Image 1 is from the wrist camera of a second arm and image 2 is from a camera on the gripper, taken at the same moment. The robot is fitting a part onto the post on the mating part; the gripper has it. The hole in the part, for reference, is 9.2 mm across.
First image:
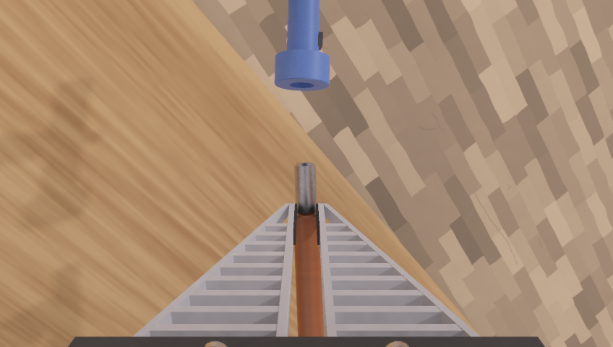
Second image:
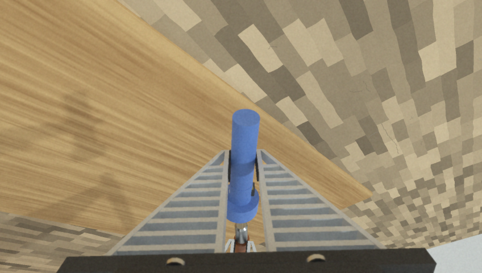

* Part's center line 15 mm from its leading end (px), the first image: x=302, y=44
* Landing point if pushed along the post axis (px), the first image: x=304, y=163
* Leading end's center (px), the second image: x=239, y=207
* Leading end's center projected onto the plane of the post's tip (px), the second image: x=240, y=230
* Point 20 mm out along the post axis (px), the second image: x=240, y=209
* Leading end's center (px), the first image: x=301, y=85
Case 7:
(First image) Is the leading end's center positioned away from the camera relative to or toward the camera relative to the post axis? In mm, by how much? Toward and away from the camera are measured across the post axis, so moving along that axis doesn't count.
Toward, 4.1 mm
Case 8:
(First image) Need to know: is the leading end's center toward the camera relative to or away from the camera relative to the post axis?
Toward
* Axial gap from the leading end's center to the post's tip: 29.1 mm
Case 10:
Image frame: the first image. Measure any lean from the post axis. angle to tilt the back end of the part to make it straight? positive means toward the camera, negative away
+5°
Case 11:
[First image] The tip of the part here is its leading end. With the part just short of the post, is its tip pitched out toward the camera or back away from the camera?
Out toward the camera
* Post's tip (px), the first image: x=304, y=162
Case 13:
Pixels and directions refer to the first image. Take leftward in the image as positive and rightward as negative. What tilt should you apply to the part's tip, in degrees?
-3°
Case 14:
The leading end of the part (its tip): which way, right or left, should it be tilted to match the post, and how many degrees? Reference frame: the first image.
Right, 3°
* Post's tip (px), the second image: x=241, y=224
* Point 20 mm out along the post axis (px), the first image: x=302, y=110
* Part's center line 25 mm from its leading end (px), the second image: x=241, y=178
